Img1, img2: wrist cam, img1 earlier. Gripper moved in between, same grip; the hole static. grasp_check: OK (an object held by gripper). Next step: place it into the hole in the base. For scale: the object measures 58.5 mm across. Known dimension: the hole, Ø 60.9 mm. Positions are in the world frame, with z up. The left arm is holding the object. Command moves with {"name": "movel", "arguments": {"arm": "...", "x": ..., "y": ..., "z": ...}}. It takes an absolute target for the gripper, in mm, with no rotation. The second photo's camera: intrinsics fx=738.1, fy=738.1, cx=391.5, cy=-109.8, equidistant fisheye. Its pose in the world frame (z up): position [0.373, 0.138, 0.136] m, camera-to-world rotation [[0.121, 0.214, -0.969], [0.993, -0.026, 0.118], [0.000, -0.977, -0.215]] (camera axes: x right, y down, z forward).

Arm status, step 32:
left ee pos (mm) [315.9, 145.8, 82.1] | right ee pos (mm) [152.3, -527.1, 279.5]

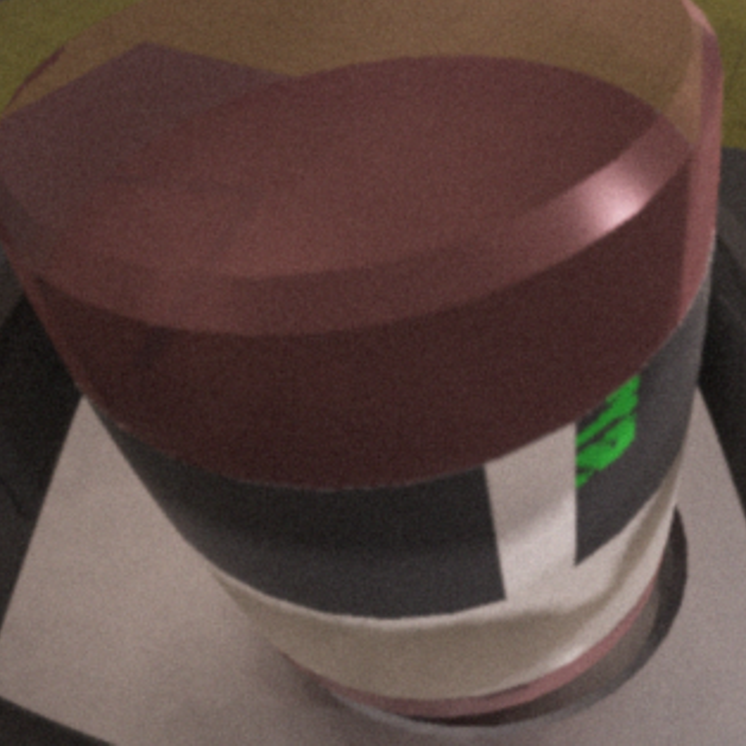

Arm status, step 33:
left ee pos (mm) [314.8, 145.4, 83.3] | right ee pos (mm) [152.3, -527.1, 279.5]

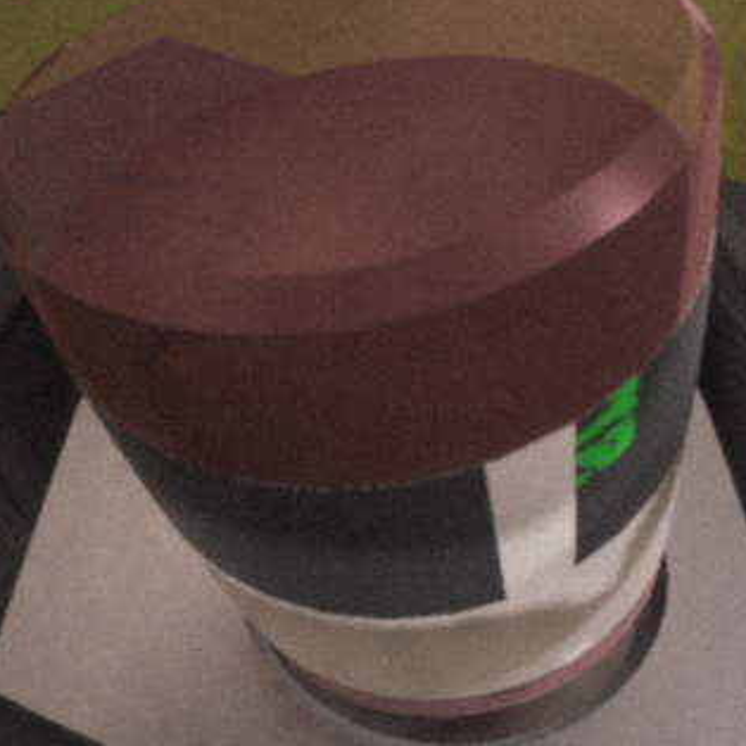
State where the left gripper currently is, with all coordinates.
[314.8, 145.4, 83.3]
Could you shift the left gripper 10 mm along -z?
{"name": "movel", "arguments": {"arm": "left", "x": 314.8, "y": 145.4, "z": 73.3}}
